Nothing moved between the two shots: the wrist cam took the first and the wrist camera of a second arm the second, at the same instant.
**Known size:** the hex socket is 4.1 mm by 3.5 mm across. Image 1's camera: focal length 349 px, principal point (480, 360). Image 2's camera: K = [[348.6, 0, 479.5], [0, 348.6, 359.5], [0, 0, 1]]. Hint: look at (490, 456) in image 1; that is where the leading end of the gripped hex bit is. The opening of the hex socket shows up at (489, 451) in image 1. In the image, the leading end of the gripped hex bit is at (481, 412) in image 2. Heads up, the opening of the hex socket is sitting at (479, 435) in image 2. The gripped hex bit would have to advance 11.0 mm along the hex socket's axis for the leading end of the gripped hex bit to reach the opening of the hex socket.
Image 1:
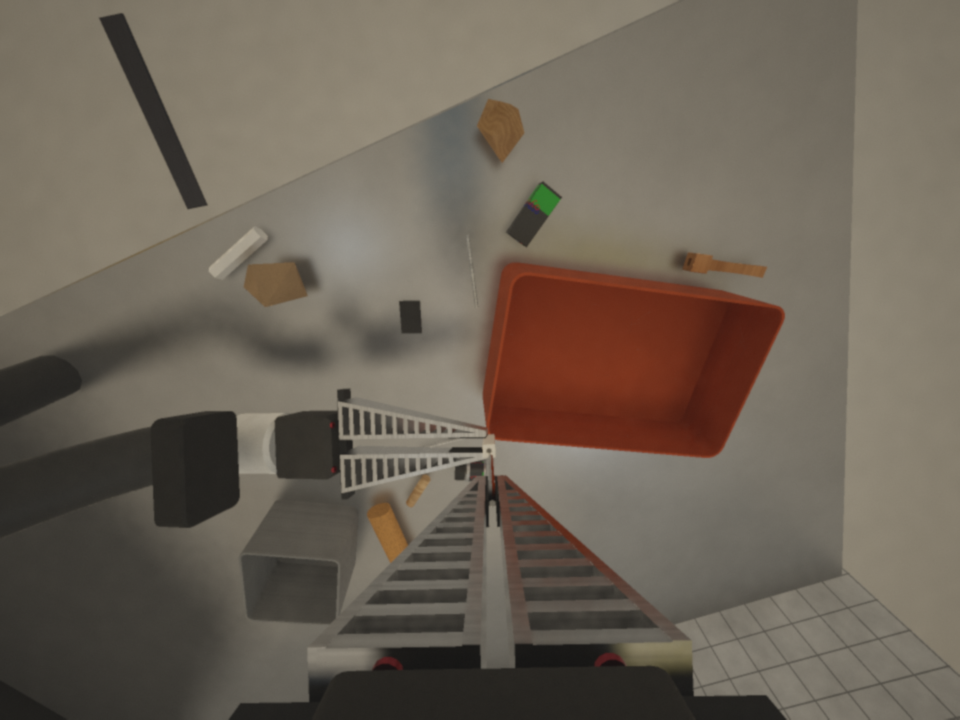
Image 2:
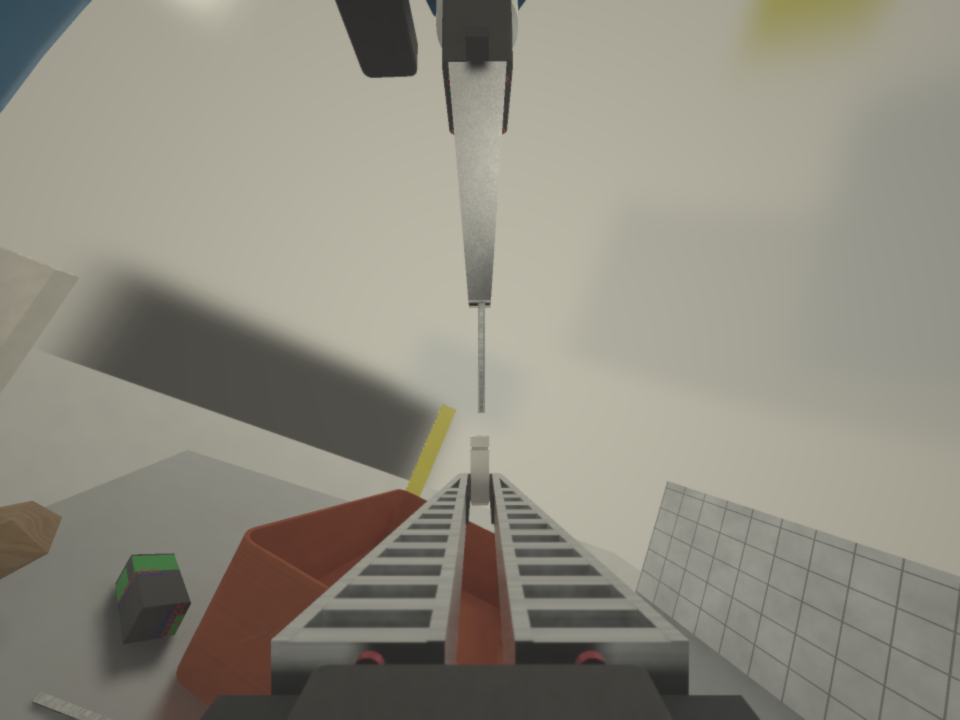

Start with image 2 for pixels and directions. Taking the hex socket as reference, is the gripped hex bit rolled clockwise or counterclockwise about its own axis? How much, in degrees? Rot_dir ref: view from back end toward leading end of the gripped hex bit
Unclear from this view: somewhere between 11° clockwise and 34° counterclockwise. A closer look or another angle would help.

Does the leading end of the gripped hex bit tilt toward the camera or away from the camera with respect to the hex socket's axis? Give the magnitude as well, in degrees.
0°
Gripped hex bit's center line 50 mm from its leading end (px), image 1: (491, 484)
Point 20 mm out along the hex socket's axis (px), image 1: (489, 459)
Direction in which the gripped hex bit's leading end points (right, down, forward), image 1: [0.02, 0.00, 1.00]
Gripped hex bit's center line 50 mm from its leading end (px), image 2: (481, 317)
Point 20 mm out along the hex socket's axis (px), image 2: (479, 395)
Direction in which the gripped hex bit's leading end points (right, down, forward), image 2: [0.00, 0.99, -0.14]
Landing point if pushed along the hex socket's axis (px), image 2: (481, 435)
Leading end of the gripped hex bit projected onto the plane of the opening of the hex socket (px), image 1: (490, 452)
